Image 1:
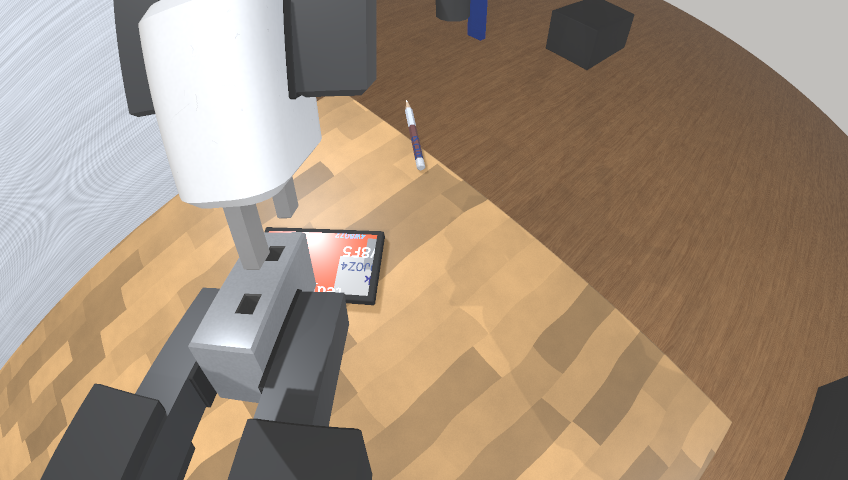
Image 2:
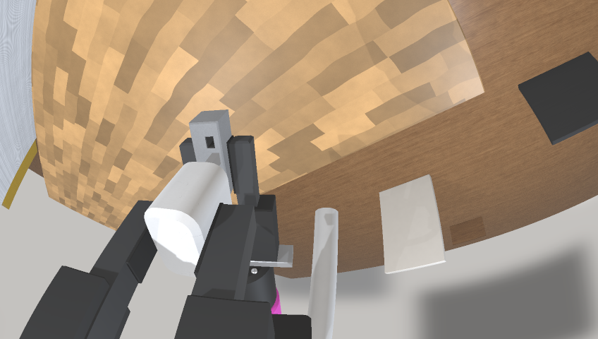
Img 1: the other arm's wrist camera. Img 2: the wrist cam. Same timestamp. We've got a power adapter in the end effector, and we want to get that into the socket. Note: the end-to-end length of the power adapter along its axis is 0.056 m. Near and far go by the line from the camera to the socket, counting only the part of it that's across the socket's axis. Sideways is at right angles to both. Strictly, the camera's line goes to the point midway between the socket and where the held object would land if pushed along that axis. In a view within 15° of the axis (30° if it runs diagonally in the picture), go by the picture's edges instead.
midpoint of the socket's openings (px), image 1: [261, 276]
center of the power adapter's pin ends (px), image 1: [274, 235]
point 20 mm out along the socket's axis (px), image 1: [243, 212]
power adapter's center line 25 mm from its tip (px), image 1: [249, 136]
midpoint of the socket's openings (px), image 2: [213, 159]
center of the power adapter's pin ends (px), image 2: [219, 175]
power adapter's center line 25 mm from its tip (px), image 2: [203, 203]
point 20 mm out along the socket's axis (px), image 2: [201, 176]
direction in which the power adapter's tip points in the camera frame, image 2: [0.08, -0.51, 0.86]
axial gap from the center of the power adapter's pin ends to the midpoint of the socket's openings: 14.9 mm
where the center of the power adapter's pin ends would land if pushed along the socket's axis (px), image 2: [226, 162]
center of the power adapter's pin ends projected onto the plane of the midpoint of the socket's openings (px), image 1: [286, 282]
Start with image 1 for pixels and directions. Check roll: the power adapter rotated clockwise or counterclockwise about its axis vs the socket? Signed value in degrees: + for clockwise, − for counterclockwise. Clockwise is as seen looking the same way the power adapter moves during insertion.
+2
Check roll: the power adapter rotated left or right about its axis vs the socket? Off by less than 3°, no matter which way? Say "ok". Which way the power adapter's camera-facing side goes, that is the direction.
ok
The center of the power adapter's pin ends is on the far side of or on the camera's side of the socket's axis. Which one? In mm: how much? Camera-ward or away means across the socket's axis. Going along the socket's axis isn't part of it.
6.1 mm to the camera's side
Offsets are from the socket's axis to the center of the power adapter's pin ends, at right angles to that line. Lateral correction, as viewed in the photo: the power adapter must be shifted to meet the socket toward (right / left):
Left
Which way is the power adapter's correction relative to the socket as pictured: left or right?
Left
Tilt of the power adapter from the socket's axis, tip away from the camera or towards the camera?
towards
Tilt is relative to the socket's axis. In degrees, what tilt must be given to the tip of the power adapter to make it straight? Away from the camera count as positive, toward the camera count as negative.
+2°
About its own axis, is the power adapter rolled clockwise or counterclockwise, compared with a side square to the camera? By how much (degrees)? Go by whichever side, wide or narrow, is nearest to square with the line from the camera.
29° clockwise
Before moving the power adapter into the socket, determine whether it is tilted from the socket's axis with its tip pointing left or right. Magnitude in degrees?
2° right
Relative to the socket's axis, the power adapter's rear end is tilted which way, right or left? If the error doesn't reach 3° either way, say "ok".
ok
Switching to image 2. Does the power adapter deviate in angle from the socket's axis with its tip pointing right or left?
right
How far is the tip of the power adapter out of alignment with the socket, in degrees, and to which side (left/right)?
2 degrees, right
